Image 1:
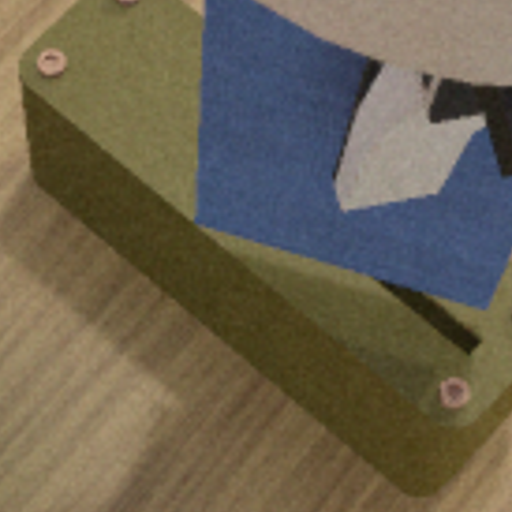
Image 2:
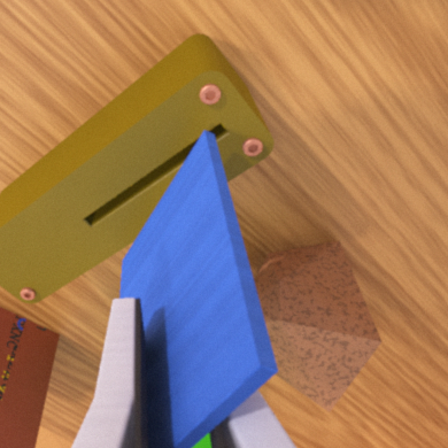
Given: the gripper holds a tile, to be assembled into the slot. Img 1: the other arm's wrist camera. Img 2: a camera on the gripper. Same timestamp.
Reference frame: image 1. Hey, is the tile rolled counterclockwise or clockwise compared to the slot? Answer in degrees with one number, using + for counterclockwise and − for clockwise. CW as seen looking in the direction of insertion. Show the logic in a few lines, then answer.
Across its leading end, its midline runs from [197, 217] to [488, 304]
Matched to the slot, that would run from [228, 168] to [458, 355]
So it's rolled about 24° counterclockwise
Answer: 24

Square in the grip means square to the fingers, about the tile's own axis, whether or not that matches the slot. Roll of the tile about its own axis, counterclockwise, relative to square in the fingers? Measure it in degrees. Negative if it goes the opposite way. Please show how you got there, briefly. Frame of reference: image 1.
Across its leading end, its midline runs from [197, 217] to [488, 304]
Square in the fingers, that would run from [193, 290] to [488, 230]
So it's rolled about 31° clockwise
Answer: -31

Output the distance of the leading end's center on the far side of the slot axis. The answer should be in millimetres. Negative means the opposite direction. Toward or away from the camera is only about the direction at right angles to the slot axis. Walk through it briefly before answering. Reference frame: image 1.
Image 1: leading end at [341, 260], slot at [358, 253]
Image 2: leading end at [163, 203], slot at [150, 179]
Let g be the gap along the axis, d the offset away from image 1's camera, and s the offset to the right in image 1
s ≈ -2.4 mm
In image 1 it looks -1.7 mm out along the axis: 0.46 g + 0.89 d + 0.01 s = -1.7
In image 2 it looks 6.5 mm out along the axis: 0.53 g - 0.32 d - 0.78 s = 6.5
Solving: g = 5.8 mm, d = -4.9 mm
Answer: -4.9
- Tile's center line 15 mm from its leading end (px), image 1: [351, 217]
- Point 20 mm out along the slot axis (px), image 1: [374, 193]
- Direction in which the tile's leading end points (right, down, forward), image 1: [0.02, 0.26, 0.96]
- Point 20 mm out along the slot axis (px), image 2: [150, 223]
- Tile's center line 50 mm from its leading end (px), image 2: [171, 366]
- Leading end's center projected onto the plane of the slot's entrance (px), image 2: [163, 191]
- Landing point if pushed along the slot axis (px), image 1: [337, 276]
